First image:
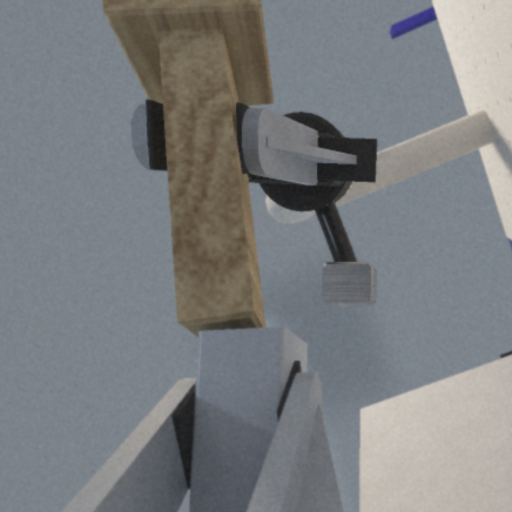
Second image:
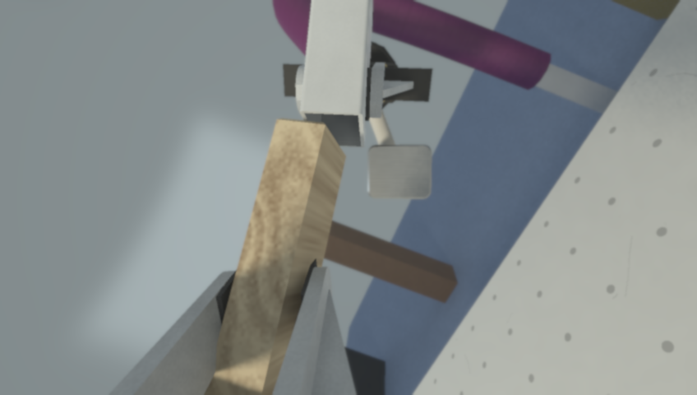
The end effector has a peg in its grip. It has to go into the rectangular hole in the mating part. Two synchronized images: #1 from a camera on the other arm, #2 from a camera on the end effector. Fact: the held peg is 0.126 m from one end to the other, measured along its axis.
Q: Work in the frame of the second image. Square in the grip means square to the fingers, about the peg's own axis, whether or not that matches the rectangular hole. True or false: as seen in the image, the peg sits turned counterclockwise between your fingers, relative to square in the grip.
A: True
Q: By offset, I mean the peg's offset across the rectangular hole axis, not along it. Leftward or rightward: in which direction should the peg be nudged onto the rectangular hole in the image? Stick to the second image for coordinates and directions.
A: Rightward
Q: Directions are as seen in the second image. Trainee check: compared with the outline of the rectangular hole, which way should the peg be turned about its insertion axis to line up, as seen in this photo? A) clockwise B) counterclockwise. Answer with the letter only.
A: A
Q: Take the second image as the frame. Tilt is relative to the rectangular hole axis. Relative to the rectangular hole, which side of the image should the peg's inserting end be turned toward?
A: Left
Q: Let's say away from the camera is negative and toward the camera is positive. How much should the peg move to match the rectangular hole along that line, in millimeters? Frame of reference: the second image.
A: +3 mm
